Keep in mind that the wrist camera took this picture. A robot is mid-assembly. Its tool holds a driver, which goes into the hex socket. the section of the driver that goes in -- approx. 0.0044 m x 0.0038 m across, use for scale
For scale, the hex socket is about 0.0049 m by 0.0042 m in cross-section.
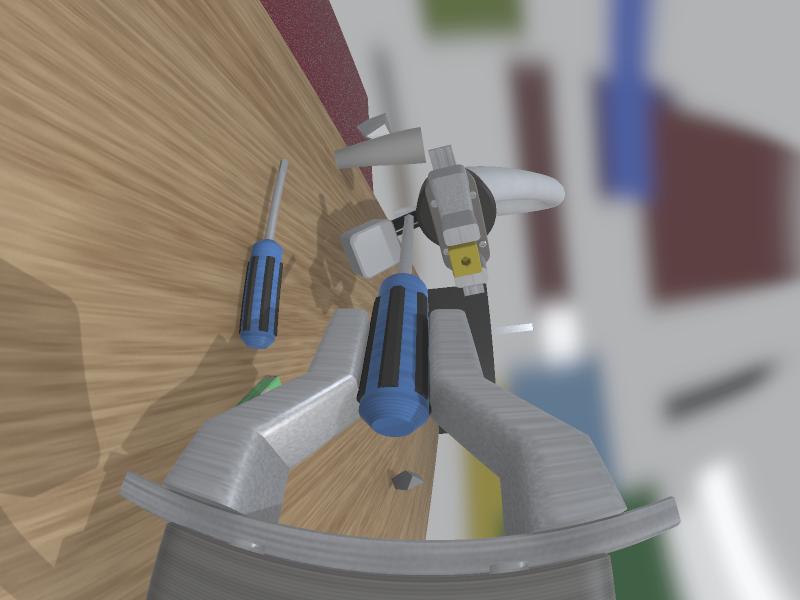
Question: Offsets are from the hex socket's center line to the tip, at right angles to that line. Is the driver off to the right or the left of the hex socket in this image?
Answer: The left

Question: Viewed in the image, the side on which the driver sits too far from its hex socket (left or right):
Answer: Left

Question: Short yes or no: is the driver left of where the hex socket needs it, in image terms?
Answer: Yes

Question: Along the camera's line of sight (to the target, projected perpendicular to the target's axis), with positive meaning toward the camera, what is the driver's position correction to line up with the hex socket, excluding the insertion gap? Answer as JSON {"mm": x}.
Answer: {"mm": -22.5}

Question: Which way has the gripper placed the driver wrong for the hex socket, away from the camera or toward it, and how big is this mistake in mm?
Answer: Toward the camera, 22.5 mm.

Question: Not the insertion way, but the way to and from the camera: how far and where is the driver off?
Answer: 22.5 mm too close to the camera

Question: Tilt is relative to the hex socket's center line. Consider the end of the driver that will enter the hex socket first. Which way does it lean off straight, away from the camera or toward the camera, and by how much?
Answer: Toward the camera, 7°

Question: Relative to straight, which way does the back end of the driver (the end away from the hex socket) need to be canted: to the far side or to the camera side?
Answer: Camera side

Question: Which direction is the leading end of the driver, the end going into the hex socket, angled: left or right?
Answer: left

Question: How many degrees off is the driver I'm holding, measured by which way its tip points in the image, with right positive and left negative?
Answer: -2°

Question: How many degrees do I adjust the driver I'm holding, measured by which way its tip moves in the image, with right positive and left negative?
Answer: 2°
